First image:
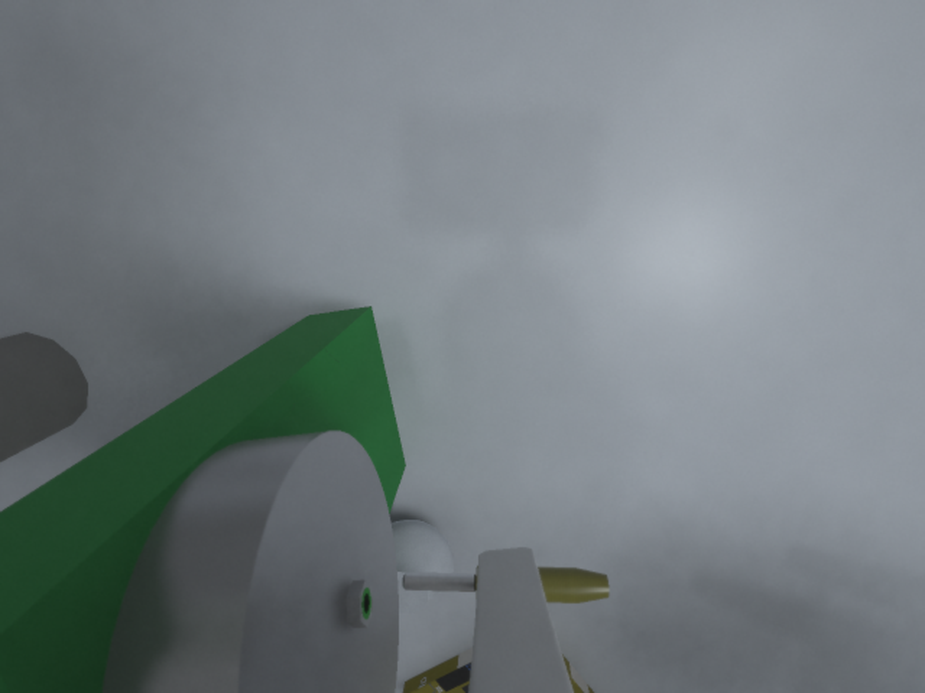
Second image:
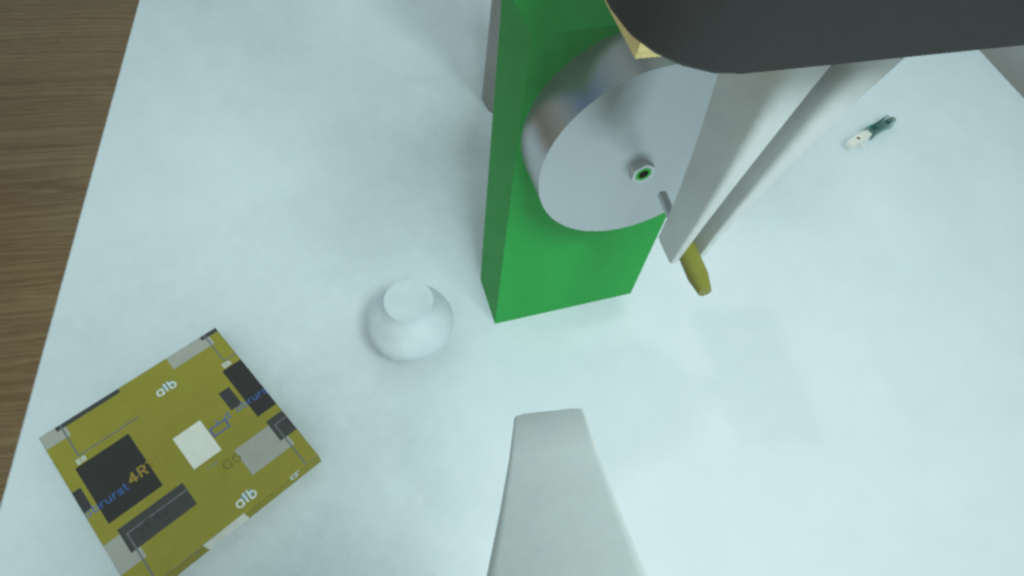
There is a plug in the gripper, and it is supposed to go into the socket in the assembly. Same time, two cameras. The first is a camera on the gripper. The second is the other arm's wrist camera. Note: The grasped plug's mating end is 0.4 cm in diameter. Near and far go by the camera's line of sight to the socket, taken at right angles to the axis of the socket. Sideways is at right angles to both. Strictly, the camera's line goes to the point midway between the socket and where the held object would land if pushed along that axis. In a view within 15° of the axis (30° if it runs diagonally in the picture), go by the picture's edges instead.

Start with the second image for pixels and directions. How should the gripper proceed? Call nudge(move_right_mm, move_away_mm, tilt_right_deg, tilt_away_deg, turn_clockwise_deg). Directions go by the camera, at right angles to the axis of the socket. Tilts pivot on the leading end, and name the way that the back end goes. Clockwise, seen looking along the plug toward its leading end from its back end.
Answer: nudge(-2.6, -3.8, 5, 4, 0)
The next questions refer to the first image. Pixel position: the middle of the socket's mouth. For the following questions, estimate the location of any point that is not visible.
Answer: (366, 603)
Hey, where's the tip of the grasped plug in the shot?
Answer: (403, 581)
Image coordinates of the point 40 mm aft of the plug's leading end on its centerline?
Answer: (569, 585)
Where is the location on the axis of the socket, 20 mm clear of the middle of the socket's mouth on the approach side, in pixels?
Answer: (446, 597)
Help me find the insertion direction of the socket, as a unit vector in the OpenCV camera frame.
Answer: [-0.99, 0.13, 0.11]
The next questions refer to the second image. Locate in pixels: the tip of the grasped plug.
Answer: (661, 193)
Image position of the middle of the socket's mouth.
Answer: (643, 174)
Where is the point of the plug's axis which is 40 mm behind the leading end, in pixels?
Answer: (696, 272)
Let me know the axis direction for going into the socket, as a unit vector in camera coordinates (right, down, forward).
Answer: [-0.29, -0.81, 0.50]
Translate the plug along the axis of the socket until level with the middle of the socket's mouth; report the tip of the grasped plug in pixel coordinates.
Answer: (651, 175)
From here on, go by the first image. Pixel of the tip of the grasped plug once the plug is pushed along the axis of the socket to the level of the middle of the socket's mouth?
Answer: (364, 584)
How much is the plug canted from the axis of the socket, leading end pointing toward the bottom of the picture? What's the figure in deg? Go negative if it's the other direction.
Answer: -5
